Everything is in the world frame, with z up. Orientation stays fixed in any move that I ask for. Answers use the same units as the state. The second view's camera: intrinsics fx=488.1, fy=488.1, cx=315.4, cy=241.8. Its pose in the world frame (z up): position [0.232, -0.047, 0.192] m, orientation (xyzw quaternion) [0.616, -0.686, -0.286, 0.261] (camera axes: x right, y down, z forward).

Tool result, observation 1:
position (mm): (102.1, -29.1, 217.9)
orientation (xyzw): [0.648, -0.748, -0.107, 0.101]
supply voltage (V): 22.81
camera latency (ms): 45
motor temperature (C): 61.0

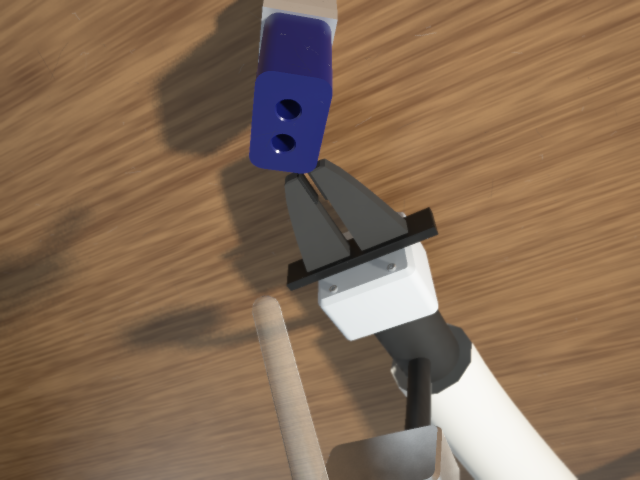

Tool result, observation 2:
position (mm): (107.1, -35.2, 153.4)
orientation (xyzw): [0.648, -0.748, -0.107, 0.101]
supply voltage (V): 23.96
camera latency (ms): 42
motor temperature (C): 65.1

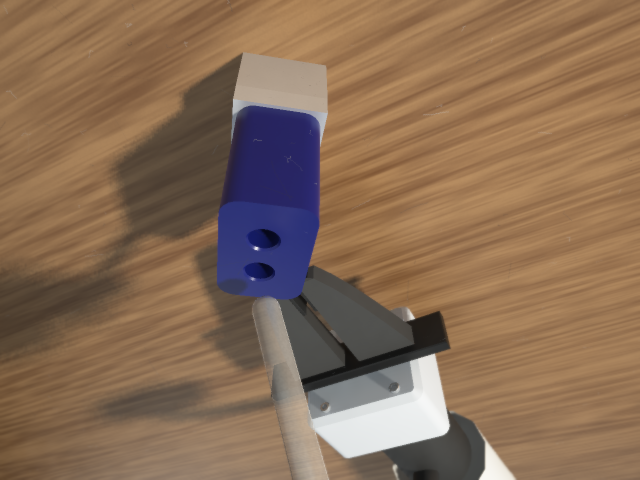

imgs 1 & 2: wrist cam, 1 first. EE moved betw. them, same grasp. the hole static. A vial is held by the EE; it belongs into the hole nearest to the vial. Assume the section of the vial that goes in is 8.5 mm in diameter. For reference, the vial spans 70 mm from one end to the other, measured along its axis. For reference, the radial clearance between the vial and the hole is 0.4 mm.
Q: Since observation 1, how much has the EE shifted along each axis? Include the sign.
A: (5.0, -6.1, -64.5)
